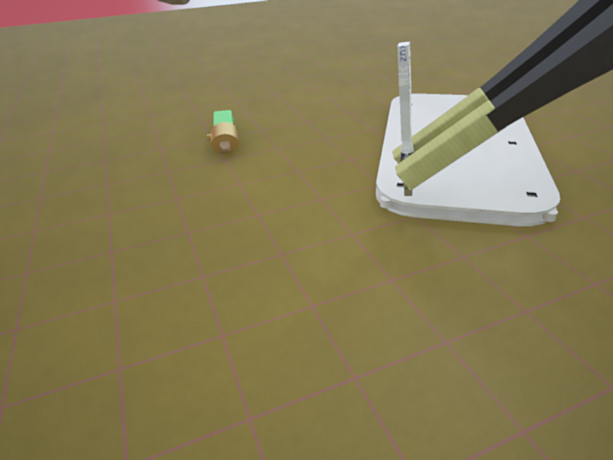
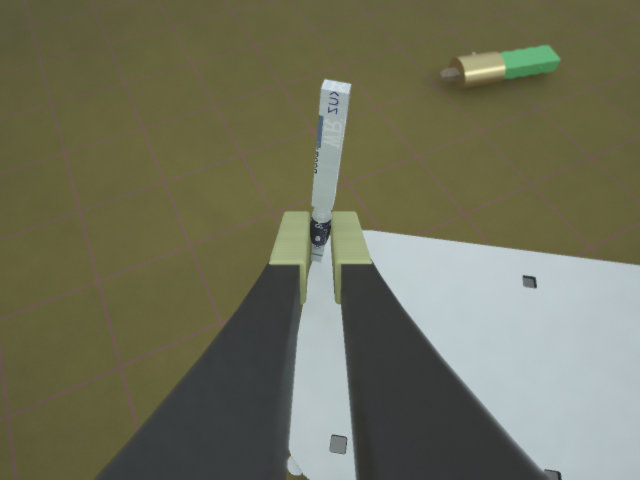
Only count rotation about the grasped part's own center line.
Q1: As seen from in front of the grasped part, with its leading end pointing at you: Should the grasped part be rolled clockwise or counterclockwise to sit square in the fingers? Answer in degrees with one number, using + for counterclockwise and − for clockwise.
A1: -12
